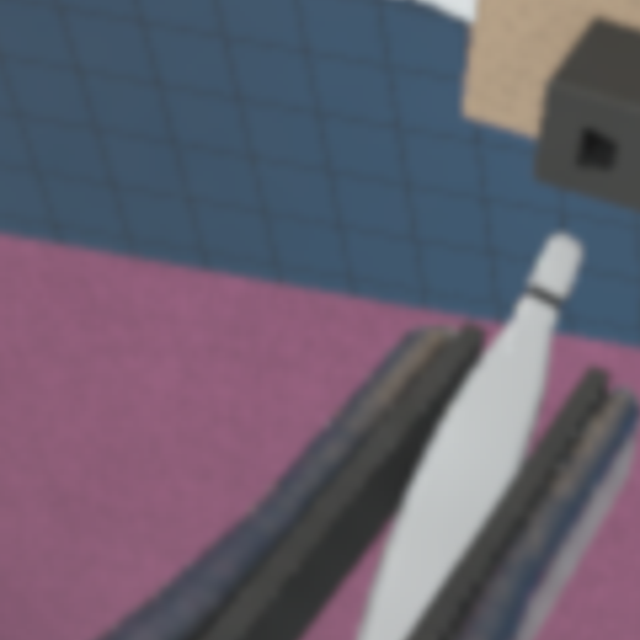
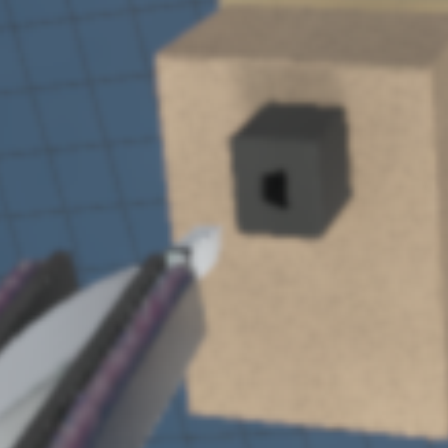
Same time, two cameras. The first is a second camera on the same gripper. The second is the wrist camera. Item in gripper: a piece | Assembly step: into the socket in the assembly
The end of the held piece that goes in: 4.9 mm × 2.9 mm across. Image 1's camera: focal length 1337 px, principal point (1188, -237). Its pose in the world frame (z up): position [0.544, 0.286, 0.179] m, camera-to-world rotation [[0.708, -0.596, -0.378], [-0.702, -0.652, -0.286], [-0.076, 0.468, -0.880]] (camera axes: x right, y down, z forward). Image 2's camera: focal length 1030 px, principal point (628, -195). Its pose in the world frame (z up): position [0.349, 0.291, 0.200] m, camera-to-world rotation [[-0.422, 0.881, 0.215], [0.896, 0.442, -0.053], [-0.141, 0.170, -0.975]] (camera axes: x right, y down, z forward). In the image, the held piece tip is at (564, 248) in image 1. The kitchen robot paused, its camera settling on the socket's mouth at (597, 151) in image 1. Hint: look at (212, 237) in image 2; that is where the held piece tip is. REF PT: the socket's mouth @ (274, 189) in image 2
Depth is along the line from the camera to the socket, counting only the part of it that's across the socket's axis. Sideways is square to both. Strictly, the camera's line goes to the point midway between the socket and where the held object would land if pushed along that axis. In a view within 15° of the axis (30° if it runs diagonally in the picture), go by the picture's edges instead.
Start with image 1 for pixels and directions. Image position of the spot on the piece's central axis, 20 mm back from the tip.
(466, 477)
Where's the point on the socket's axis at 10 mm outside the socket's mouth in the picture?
(543, 235)
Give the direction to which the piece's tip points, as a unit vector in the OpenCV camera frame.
[-0.03, -0.53, 0.84]
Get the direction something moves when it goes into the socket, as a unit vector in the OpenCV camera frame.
[0.08, -0.47, 0.88]
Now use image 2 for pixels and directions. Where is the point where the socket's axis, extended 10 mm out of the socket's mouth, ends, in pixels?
(232, 236)
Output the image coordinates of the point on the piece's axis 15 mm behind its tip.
(113, 317)
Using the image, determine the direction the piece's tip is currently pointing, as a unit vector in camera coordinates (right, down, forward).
[0.27, -0.13, 0.95]
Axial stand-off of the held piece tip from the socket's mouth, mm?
11 mm
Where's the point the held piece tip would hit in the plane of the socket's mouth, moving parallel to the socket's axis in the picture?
(258, 187)
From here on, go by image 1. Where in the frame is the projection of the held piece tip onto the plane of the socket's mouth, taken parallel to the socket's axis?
(620, 159)
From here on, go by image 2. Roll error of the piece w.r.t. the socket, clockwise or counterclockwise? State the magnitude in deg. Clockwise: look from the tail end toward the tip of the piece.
Can't tell exactly from this view: somewhere between 17° clockwise and 11° counterclockwise. A closer look or another angle would help.
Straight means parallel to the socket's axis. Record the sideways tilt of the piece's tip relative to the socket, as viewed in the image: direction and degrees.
Right, 7°
